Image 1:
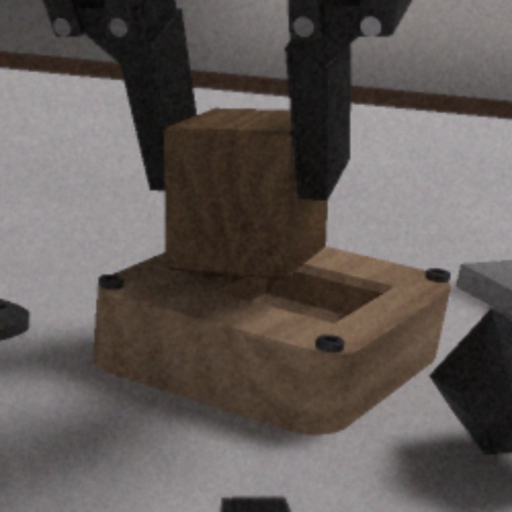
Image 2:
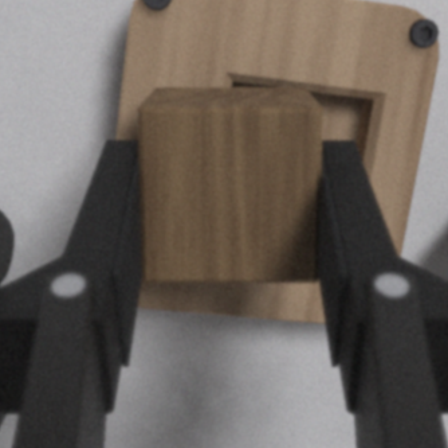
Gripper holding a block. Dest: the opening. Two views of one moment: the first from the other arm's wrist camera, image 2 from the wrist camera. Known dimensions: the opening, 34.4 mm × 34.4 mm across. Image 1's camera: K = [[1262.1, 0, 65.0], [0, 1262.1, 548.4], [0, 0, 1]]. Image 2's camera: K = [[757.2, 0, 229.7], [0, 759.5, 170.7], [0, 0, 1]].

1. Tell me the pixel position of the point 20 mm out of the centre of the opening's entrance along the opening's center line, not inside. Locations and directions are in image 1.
(310, 211)
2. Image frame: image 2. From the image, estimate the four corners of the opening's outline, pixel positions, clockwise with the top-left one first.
(233, 81), (376, 100), (352, 239), (213, 225)
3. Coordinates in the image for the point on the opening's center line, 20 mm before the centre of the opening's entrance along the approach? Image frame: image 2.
(313, 183)
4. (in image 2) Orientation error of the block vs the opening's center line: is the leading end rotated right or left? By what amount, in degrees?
7° right
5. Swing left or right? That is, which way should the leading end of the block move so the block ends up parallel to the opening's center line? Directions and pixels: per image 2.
Left
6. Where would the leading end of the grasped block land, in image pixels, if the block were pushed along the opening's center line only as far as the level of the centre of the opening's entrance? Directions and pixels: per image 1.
(245, 273)
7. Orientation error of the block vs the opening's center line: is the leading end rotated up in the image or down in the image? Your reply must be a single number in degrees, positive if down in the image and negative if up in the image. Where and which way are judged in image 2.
0
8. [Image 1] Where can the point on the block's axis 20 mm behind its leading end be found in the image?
(248, 183)
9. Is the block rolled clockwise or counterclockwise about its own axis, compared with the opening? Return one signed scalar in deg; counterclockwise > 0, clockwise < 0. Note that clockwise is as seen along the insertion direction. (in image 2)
+8
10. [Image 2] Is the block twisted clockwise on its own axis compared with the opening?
No
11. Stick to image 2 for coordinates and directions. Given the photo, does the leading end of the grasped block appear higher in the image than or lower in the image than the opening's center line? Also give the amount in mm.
2 mm higher
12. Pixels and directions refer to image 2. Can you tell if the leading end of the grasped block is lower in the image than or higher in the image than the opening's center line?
Higher
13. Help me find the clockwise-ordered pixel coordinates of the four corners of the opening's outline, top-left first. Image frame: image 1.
(209, 287), (270, 257), (385, 286), (329, 319)
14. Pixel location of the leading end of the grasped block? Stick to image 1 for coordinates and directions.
(246, 259)
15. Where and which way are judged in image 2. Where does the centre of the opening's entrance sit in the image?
(294, 163)
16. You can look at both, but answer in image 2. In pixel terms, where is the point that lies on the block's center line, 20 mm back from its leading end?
(230, 178)
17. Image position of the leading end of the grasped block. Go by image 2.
(230, 159)
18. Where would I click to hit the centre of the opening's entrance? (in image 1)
(298, 286)
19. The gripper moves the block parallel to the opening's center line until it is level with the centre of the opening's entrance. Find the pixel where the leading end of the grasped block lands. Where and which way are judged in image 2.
(228, 156)
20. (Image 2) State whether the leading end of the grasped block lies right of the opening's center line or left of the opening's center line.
Left
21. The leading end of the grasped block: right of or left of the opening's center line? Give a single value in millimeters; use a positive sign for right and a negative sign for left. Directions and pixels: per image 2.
-16
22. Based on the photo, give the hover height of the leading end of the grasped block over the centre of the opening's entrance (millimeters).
4
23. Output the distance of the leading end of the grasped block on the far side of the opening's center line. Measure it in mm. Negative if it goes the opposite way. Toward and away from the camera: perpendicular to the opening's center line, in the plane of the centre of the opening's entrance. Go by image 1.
+7
